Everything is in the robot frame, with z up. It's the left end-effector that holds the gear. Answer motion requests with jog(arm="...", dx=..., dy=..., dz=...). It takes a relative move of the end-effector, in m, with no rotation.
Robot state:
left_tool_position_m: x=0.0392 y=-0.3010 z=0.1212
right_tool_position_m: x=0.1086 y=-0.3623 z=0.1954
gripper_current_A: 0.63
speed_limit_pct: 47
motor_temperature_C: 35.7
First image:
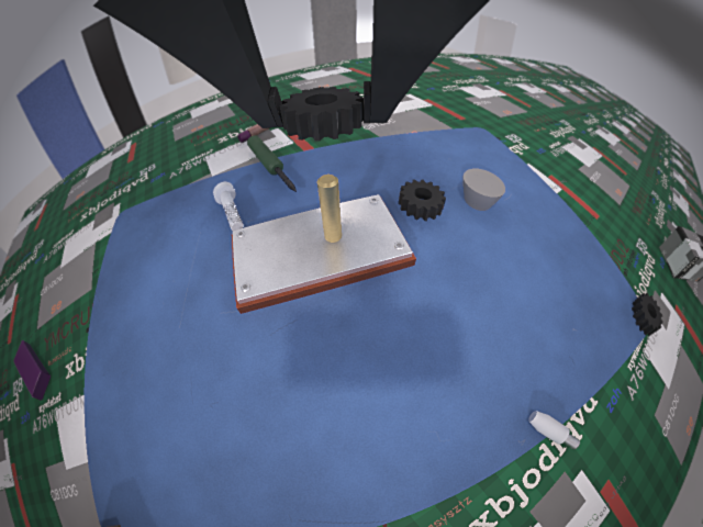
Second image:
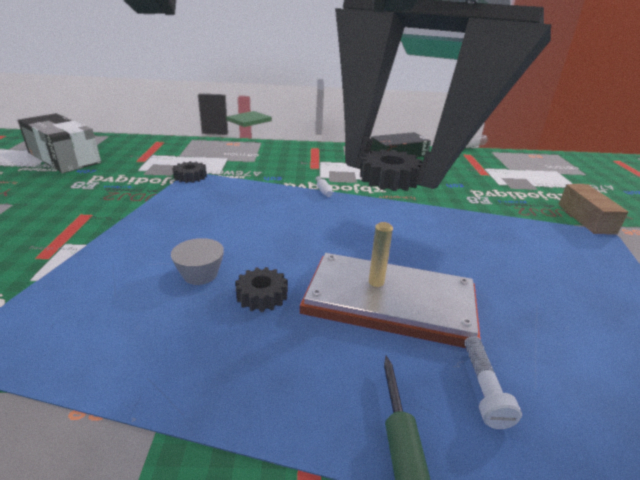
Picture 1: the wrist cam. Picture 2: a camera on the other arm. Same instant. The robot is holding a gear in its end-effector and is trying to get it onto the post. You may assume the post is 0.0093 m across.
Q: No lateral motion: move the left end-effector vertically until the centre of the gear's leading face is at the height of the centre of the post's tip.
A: jog(arm="left", dx=0.0000, dy=0.0000, dz=-0.0264)
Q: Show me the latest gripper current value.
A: 0.63 A
